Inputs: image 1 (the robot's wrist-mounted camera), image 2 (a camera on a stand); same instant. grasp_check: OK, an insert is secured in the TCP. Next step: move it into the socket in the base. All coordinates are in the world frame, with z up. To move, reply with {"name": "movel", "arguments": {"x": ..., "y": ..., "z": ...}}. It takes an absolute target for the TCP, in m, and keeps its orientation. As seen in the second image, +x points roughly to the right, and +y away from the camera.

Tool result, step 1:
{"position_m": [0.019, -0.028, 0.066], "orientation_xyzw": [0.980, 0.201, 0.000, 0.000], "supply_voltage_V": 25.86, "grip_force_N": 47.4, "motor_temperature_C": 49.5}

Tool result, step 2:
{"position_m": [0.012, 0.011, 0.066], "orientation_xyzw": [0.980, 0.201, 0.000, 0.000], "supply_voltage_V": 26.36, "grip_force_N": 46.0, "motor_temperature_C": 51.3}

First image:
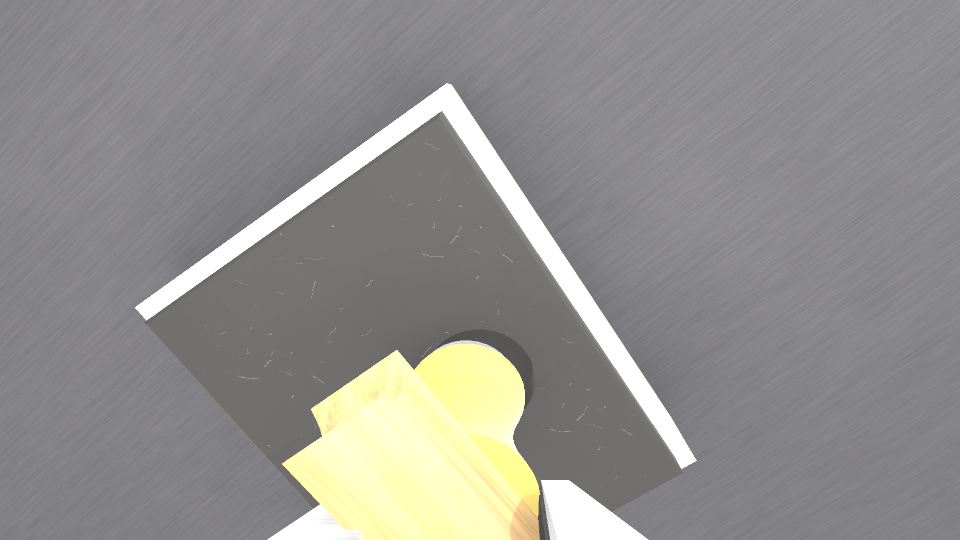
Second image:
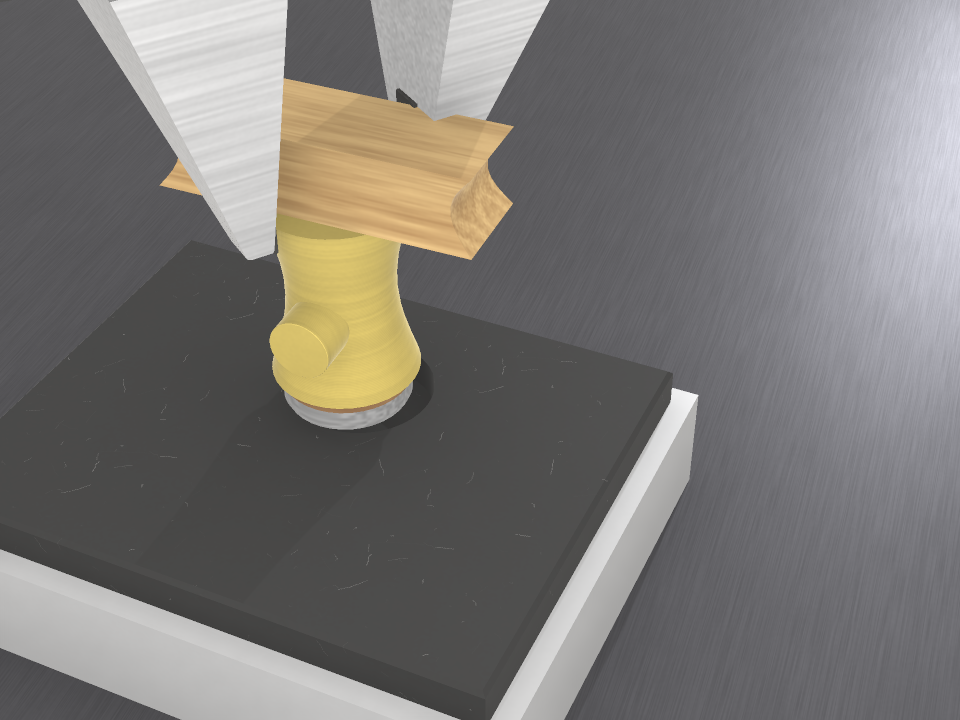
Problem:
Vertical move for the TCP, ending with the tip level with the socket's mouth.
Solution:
{"name": "movel", "arguments": {"x": 0.012, "y": 0.011, "z": 0.065}}
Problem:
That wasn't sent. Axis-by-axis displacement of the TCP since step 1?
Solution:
[-0.007, 0.039, 0.000]
